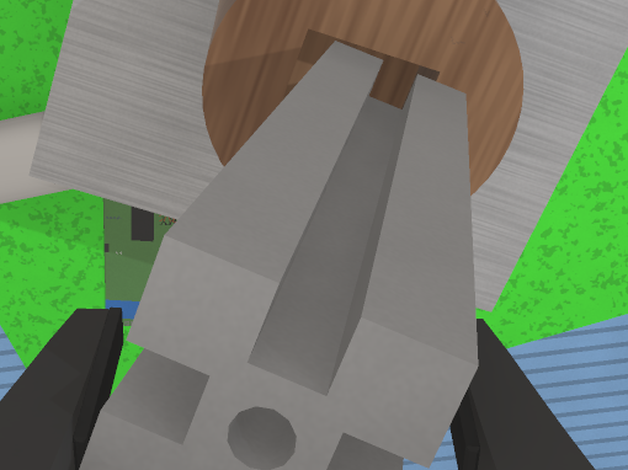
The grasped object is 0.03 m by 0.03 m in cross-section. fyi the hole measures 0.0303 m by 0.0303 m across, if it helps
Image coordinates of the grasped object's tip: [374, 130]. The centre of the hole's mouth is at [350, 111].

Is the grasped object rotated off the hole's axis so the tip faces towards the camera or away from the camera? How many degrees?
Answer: 13 degrees away

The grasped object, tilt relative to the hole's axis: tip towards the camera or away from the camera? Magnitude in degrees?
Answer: 13 degrees away

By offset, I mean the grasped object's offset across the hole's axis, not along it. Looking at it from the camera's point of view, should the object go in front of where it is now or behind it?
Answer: front

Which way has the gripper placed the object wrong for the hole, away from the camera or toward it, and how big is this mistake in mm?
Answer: Away from the camera, 2.8 mm.
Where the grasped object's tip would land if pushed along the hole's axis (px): [372, 120]
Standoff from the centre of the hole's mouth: 5.5 mm
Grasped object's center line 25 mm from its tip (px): [364, 157]

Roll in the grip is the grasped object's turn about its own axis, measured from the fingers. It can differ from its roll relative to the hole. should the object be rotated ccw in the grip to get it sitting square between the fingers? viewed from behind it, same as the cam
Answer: yes
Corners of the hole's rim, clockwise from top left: [308, 28], [440, 71], [389, 189], [263, 150]
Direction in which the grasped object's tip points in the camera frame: [0.15, -0.25, 0.96]
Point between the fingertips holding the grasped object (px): [279, 327]
